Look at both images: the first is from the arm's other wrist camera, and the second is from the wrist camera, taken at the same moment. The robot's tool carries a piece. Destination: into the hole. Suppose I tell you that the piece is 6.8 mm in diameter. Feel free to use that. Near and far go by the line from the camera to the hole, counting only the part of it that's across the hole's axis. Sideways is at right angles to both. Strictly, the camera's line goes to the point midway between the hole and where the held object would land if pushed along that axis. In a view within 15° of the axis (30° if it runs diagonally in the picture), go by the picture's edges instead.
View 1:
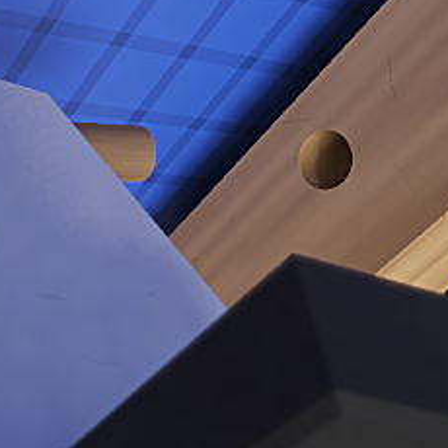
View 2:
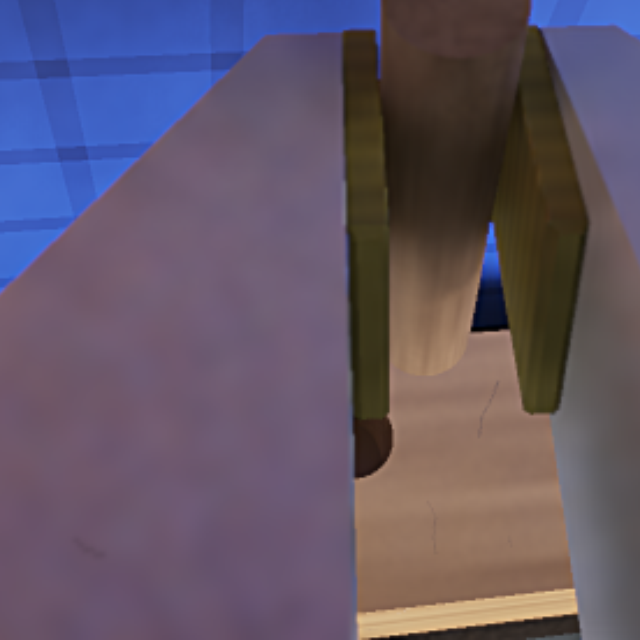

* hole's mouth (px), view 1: (324, 159)
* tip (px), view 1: (137, 153)
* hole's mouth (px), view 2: (352, 435)
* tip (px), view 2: (422, 331)
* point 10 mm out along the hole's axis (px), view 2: (364, 407)
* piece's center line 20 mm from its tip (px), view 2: (436, 198)
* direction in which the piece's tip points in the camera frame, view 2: [0.01, 0.58, 0.82]
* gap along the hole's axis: 40.3 mm
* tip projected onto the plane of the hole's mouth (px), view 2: (356, 469)
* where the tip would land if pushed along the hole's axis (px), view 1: (339, 177)
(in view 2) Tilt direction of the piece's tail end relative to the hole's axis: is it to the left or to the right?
left
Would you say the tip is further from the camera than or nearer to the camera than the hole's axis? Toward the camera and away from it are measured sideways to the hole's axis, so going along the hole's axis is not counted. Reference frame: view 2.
nearer
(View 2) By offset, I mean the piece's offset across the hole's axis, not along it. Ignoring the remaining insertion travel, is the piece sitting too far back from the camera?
No.
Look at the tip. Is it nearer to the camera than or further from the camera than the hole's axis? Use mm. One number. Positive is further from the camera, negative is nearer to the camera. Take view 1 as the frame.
-2.7
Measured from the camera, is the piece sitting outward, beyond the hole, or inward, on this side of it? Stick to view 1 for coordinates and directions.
Inward
